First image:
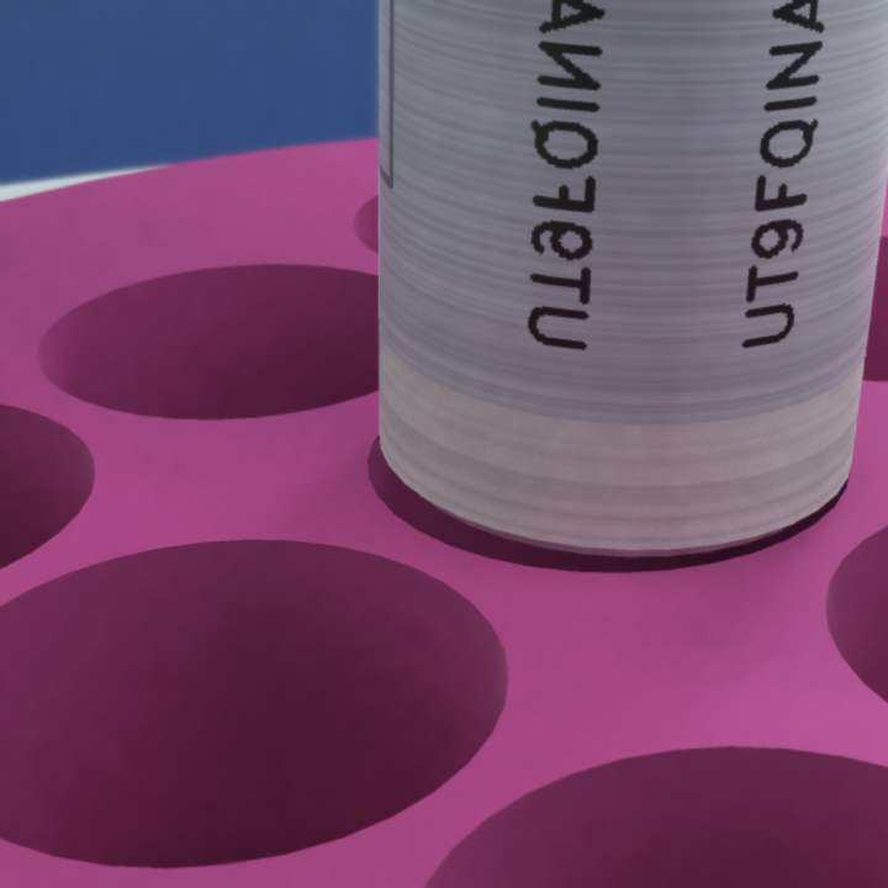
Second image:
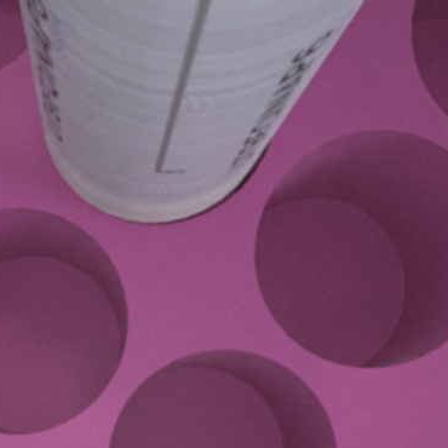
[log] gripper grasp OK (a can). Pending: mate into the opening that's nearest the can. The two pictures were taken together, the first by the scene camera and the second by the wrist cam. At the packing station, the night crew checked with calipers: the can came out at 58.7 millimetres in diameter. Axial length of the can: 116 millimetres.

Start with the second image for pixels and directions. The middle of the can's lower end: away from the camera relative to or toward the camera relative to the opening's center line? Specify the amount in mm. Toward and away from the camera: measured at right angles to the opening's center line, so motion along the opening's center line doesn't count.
1 mm toward
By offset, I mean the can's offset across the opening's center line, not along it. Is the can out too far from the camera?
No
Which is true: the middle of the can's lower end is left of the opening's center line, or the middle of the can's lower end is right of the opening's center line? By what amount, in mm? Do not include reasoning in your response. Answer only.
1 mm left
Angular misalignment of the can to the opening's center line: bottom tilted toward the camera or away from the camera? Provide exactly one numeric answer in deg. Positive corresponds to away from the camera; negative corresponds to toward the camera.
3
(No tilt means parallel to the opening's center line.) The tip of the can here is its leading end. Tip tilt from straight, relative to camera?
3° away from the camera.
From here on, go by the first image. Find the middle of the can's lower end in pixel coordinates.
[612, 449]
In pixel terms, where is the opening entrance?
[606, 454]
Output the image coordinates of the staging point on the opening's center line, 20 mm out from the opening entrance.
[607, 307]
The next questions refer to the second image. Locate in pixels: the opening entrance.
[159, 106]
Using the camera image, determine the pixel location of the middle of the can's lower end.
[154, 107]
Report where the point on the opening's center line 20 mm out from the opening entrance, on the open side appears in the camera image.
[168, 60]
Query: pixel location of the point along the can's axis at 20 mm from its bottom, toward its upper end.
[163, 65]
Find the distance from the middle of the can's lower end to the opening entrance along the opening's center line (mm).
1
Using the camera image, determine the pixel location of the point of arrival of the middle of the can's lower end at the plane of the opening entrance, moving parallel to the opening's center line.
[154, 110]
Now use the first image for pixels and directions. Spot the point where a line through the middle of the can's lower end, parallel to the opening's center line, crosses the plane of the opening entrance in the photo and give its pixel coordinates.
[612, 459]
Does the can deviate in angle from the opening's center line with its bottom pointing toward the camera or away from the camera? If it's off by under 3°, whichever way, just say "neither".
neither
